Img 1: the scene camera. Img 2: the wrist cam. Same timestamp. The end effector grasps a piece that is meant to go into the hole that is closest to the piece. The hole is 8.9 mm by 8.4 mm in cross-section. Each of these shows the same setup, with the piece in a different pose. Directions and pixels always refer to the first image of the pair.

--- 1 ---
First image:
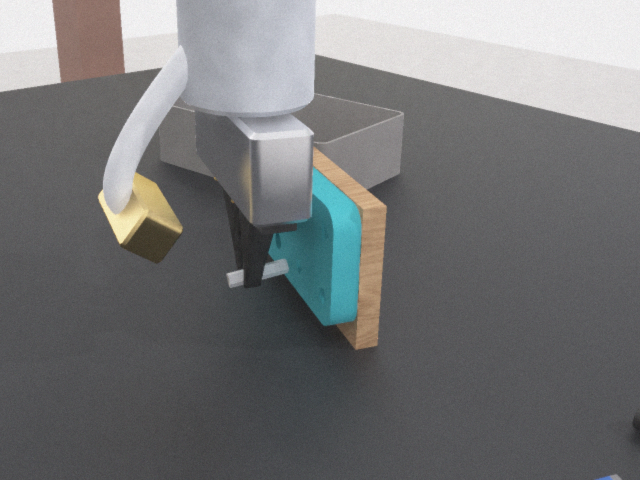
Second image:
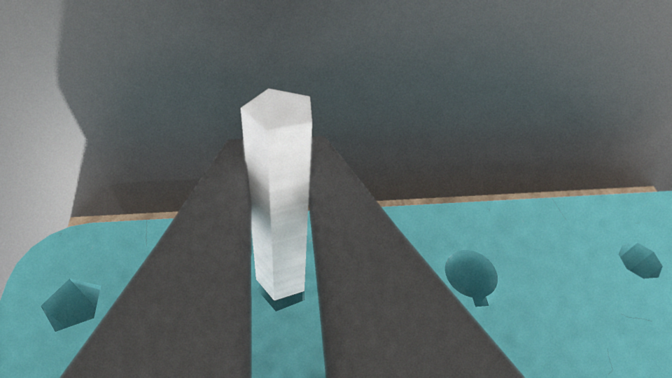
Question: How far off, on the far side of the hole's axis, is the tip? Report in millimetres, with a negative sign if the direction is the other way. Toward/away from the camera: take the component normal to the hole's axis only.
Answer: -0.8
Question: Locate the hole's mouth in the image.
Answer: (298, 266)
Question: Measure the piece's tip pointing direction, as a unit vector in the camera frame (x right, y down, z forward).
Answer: [0.93, -0.24, 0.27]
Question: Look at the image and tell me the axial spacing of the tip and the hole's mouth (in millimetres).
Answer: 7.3 mm

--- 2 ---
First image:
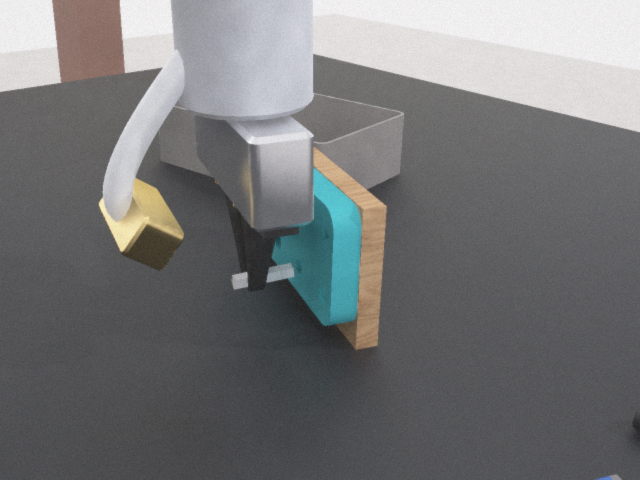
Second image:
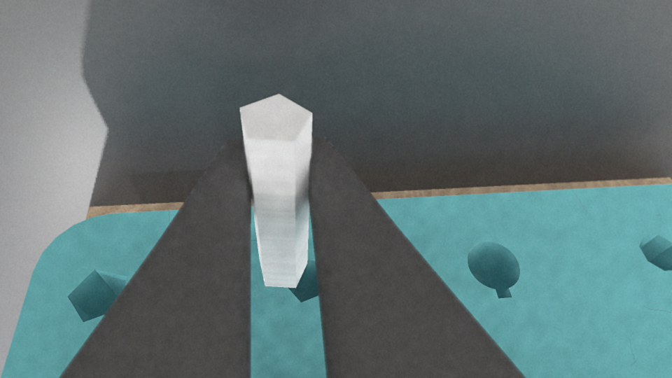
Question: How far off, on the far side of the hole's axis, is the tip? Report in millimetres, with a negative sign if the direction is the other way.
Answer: -4.0
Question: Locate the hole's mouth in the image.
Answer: (298, 266)
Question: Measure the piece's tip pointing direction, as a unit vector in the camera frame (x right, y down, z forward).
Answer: [0.93, -0.19, 0.32]
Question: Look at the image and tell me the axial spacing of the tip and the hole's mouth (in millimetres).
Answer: 5.6 mm

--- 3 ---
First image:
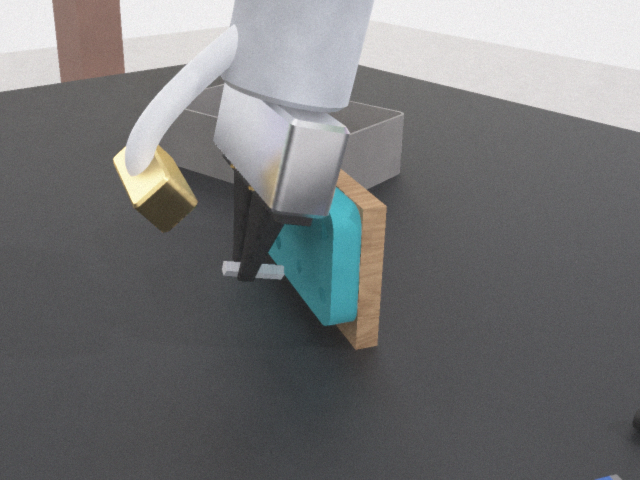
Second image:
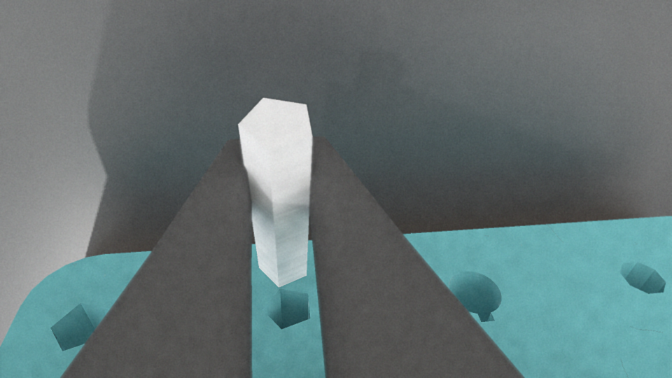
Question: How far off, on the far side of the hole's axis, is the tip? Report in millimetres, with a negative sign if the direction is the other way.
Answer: 0.5
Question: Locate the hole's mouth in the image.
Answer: (298, 266)
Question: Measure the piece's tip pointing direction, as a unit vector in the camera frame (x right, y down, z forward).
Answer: [0.90, 0.08, 0.42]
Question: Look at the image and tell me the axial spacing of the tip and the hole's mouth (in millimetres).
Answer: 10.1 mm

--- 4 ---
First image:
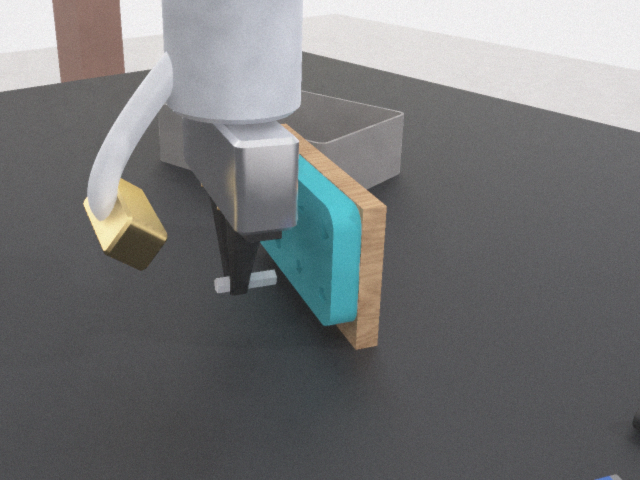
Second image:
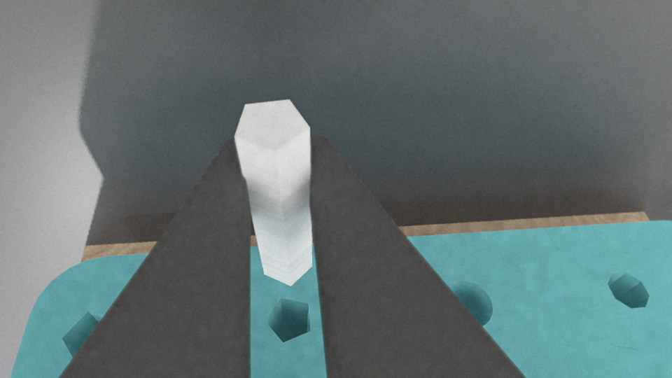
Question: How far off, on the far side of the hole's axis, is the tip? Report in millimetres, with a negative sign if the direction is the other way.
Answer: 2.0
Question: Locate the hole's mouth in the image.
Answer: (298, 266)
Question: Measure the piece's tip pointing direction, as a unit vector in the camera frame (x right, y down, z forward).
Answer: [0.92, -0.13, 0.38]
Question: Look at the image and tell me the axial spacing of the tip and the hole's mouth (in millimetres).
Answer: 14.3 mm

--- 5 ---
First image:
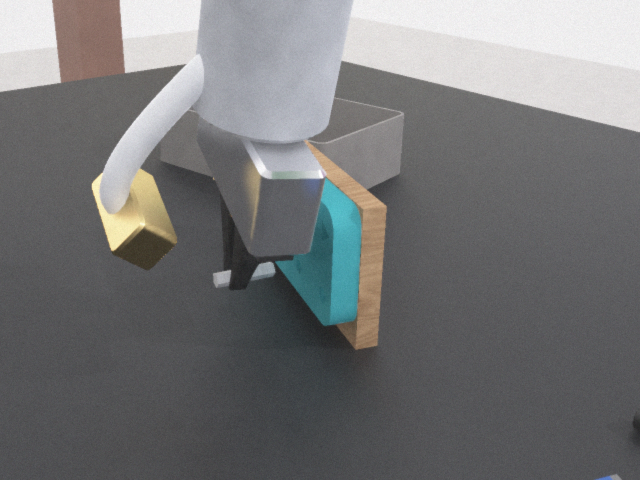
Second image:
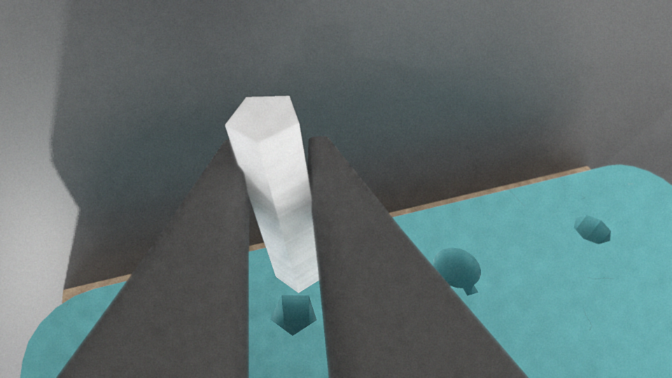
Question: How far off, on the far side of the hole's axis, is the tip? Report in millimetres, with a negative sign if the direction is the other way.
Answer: 1.3
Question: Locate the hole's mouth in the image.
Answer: (298, 266)
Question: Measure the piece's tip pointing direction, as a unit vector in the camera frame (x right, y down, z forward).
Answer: [0.88, -0.17, 0.43]
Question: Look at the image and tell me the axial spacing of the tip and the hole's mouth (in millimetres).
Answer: 15.0 mm

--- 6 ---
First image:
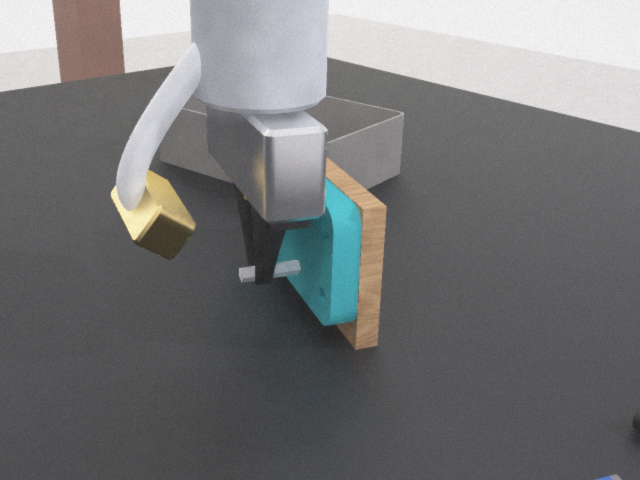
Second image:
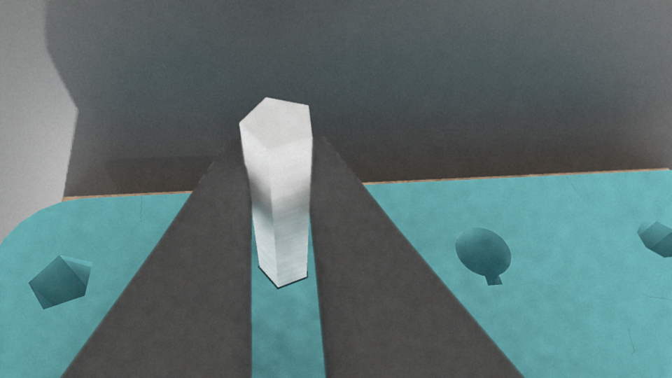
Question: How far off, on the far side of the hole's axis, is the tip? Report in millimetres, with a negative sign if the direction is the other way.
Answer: 0.0
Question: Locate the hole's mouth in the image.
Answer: (298, 266)
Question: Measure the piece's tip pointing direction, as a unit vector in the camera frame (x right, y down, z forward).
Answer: [0.93, -0.13, 0.34]
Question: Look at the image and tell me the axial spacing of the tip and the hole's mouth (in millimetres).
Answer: 0.1 mm
